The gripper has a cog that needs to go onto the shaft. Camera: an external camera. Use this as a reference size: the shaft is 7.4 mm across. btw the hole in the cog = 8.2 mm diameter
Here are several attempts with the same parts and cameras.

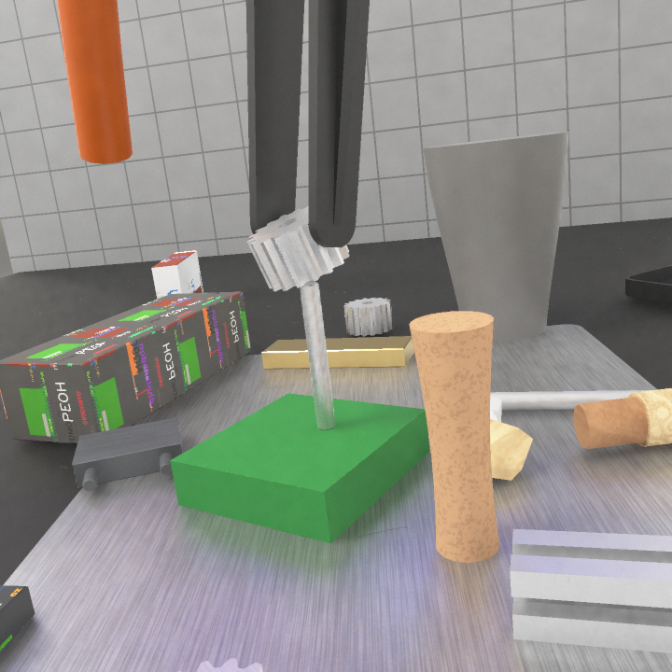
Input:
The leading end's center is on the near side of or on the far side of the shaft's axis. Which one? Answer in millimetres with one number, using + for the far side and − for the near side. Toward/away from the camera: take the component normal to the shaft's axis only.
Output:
-1
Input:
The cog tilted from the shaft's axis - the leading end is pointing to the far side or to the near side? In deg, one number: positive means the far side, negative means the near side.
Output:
+7
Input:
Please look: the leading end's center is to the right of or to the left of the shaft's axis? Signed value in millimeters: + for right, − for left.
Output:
+1
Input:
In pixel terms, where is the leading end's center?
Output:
(309, 269)

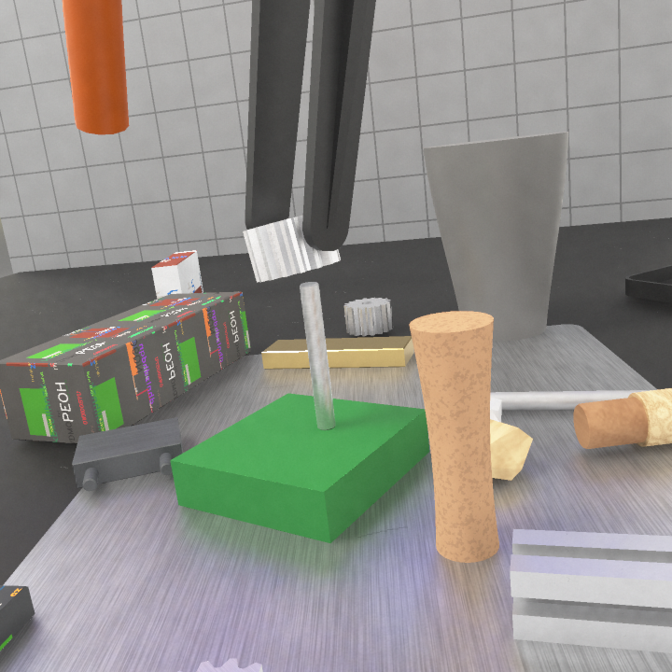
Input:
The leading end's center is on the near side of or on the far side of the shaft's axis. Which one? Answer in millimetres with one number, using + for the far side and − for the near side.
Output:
+1
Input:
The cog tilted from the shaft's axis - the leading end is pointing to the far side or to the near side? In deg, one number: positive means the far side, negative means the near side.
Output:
-6
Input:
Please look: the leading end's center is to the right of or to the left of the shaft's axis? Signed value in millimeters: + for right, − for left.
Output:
-3
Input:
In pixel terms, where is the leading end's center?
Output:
(298, 270)

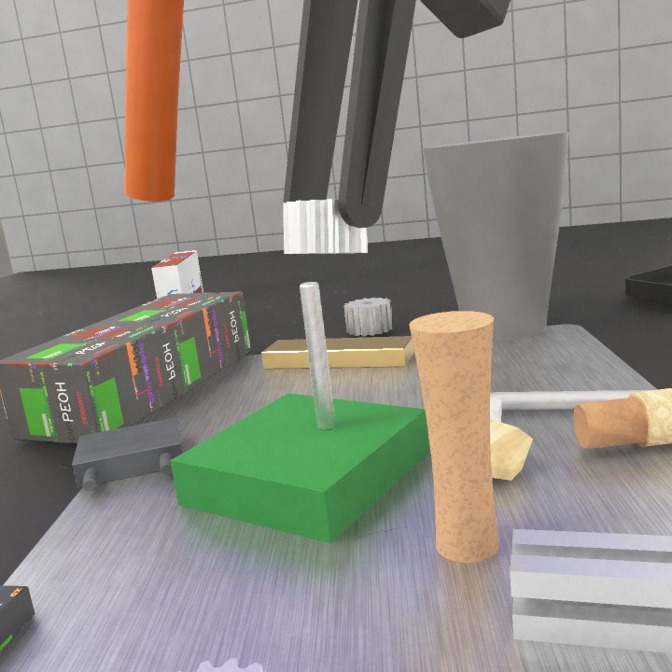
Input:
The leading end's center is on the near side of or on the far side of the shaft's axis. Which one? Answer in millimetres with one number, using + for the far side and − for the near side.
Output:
+13
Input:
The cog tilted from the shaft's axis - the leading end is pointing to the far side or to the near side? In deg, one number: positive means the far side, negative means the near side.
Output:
-9
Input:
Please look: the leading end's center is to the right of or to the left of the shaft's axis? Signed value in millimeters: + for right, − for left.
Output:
+8
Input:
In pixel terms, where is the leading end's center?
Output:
(326, 253)

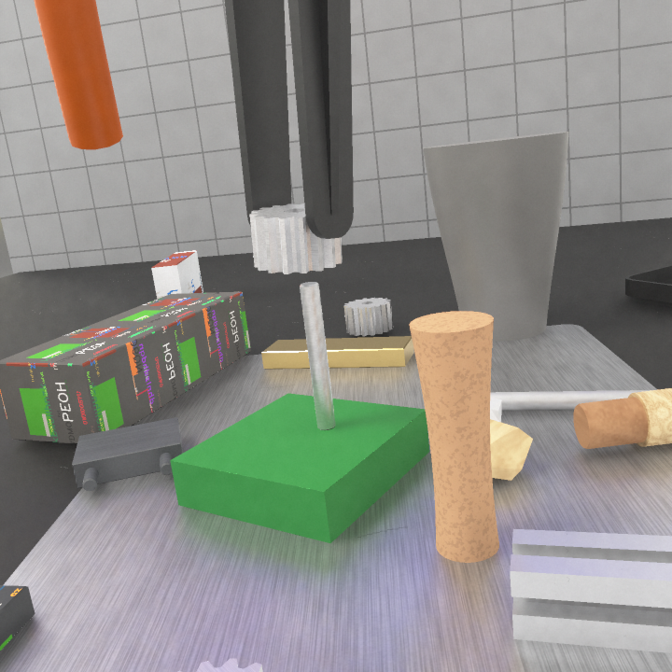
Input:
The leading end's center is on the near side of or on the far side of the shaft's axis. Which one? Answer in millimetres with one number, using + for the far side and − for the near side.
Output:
-2
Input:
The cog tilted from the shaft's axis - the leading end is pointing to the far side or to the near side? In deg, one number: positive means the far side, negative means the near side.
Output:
+5
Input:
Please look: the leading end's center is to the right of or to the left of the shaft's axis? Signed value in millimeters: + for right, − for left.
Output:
-3
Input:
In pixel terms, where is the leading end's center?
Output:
(298, 262)

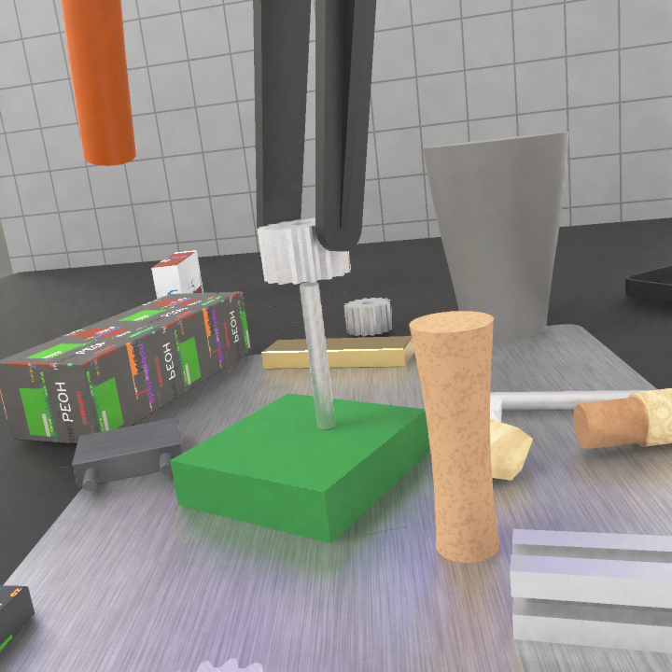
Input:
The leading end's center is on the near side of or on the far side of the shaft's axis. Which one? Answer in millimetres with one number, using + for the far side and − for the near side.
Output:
0
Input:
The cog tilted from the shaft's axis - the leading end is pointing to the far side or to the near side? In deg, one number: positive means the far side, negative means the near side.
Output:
0
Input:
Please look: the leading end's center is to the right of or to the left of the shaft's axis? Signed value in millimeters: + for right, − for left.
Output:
0
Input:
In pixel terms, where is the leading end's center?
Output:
(307, 275)
